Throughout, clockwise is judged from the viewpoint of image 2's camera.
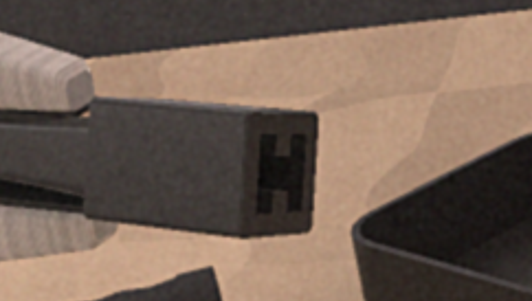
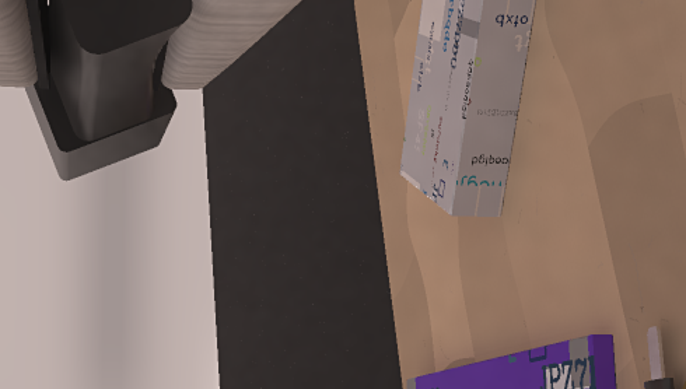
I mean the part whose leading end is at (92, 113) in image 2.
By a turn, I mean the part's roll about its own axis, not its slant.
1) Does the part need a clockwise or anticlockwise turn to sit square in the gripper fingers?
Clockwise

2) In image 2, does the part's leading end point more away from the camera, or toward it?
Away
